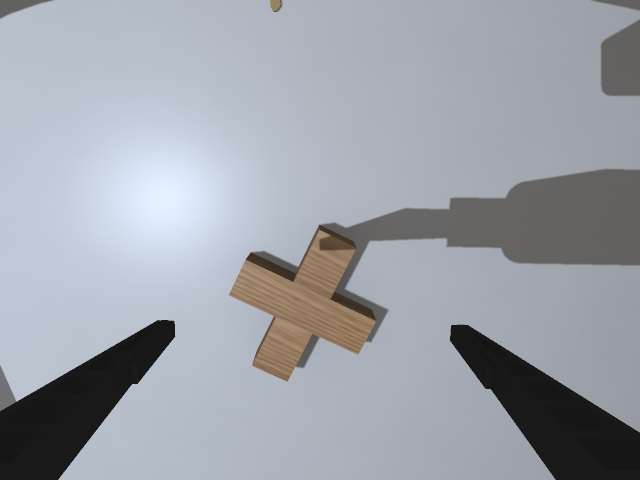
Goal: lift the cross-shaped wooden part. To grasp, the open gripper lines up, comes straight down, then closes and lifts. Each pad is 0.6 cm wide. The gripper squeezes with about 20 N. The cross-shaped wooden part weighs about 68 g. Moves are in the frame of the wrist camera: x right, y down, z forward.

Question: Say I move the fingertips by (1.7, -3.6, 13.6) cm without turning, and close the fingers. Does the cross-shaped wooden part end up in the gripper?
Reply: No

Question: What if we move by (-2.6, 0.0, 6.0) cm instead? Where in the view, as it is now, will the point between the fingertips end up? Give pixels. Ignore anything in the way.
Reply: (265, 306)

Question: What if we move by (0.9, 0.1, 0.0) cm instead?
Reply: (338, 333)

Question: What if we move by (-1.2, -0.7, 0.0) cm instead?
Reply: (280, 313)

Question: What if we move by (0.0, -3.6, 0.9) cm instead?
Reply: (313, 235)
